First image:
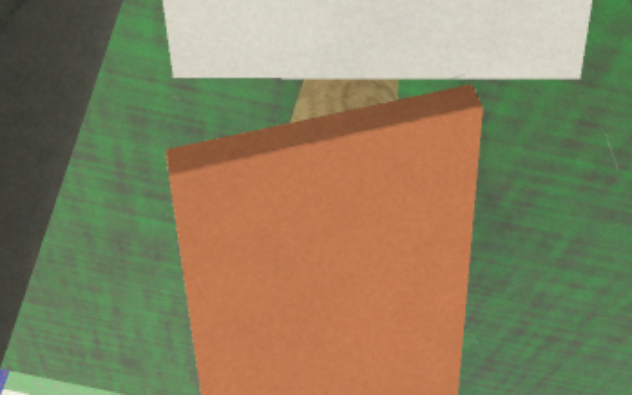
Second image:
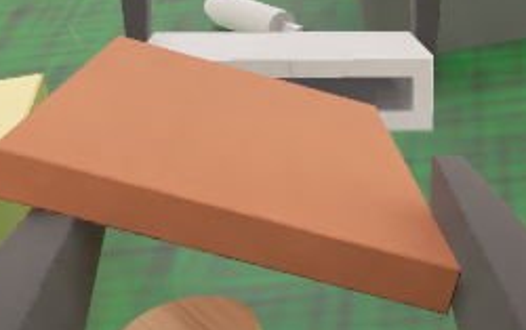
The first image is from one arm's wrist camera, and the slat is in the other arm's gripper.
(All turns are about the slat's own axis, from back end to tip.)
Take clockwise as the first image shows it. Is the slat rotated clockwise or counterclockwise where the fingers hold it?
Counterclockwise

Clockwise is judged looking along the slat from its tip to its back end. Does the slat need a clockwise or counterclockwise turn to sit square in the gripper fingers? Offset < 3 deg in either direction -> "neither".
Clockwise
